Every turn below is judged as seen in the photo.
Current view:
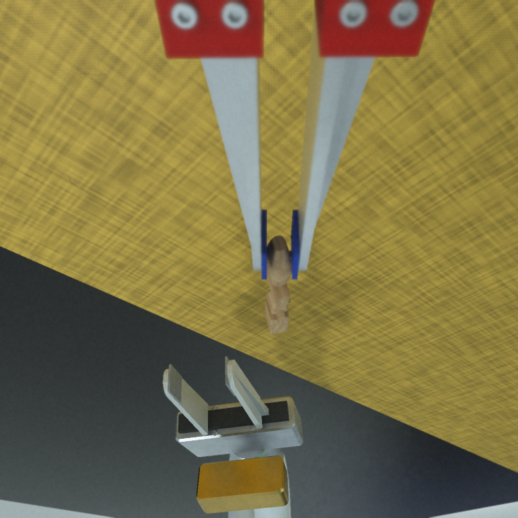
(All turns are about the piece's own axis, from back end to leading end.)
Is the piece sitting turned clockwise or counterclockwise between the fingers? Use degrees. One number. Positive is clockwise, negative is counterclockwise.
-15
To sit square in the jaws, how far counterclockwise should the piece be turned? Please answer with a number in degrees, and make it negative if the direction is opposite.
-15
